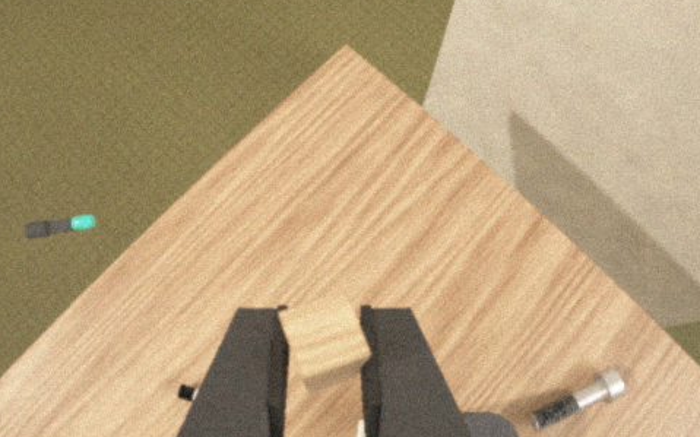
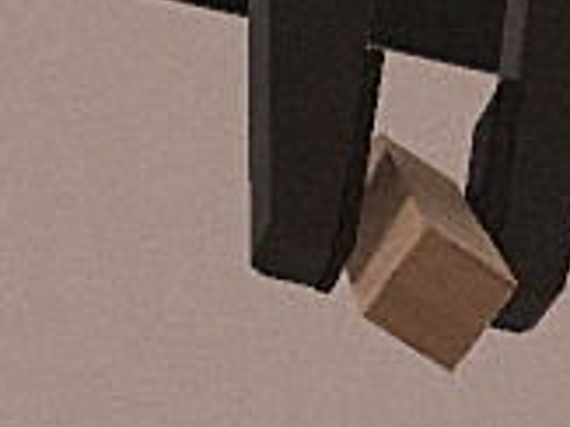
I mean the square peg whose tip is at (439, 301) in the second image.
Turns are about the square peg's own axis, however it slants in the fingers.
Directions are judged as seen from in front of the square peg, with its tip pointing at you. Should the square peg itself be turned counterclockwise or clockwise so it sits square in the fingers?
counterclockwise
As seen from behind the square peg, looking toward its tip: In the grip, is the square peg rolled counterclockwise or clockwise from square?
counterclockwise
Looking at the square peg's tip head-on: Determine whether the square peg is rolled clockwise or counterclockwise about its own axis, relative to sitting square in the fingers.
clockwise
